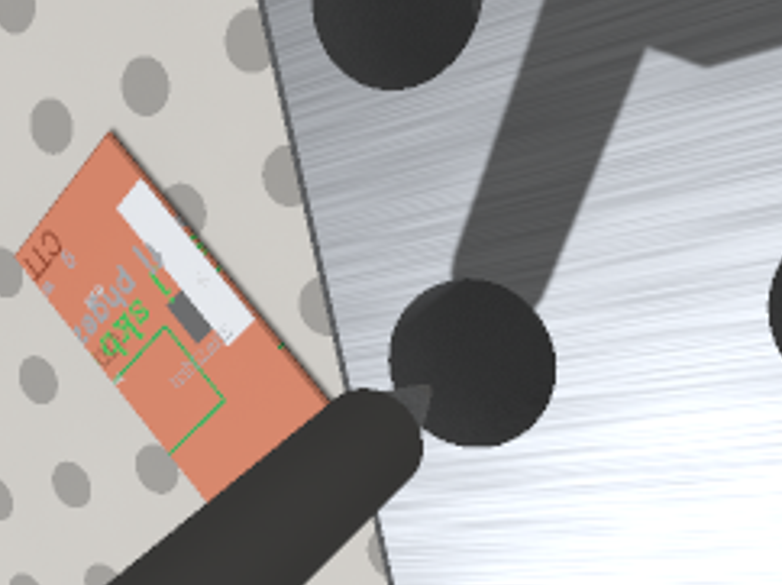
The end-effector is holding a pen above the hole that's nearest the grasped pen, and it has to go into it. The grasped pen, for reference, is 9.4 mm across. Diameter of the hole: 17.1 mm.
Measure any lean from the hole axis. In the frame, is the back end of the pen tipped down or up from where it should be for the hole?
down
